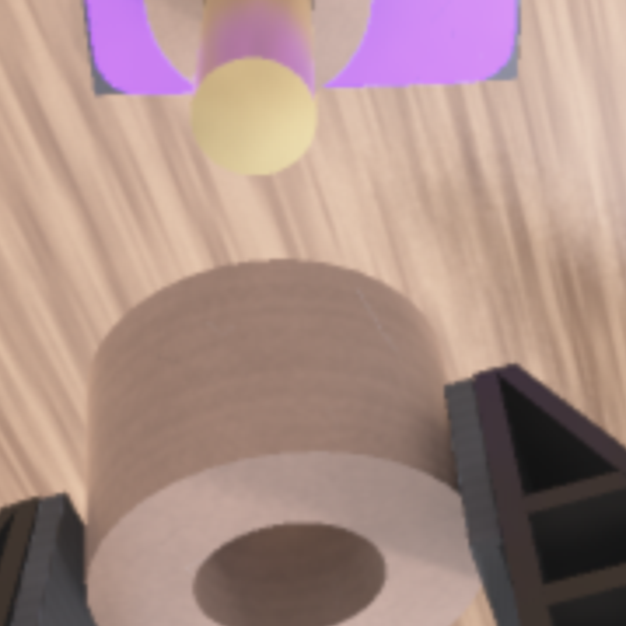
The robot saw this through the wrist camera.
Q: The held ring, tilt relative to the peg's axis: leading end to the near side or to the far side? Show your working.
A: Leading end at (267, 390)
10 mm back along its center line: (278, 482)
If it were straight, that would be at (266, 461)
The difference has a component of 23.0 px to the far side
At about 10.13 px/mm, that's 23.0 / 10.13 = 2.3 mm
Its rear end leans asin(2.3 / 10) = 13° that way, so its leading end points to the near side
Final answer: Near side

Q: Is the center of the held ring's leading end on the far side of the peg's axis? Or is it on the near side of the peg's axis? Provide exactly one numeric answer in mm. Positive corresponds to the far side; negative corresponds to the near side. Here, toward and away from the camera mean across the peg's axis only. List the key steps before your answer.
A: Leading end at (267, 390), peg at (253, 118)
Gap along the axis ≈ 47.6 mm
Pushed straight on, it lands at (270, 151)
Its miss has a component of 32.9 px to the far side
Scale that way ≈ 8.4 px/mm
Offset = 32.9 / 8.4 = 3.9 mm
Final answer: 3.9

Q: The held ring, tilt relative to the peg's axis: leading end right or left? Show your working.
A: Leading end at (267, 390)
10 mm back along its center line: (278, 482)
If it were straight, that would be at (266, 461)
The difference has a component of 13.0 px right
At about 12.7 px/mm, that's 13.0 / 12.7 = 1.0 mm
Its rear end leans asin(1.0 / 10) = 6° that way, so its leading end points left
Final answer: Left

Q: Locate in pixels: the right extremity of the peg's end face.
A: (316, 120)

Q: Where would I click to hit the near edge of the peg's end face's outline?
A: (254, 57)

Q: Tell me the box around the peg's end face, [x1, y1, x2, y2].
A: [190, 58, 316, 175]

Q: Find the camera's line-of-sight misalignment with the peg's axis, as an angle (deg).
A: 23°

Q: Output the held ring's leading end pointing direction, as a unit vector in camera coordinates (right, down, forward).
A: [-0.12, -0.73, 0.67]
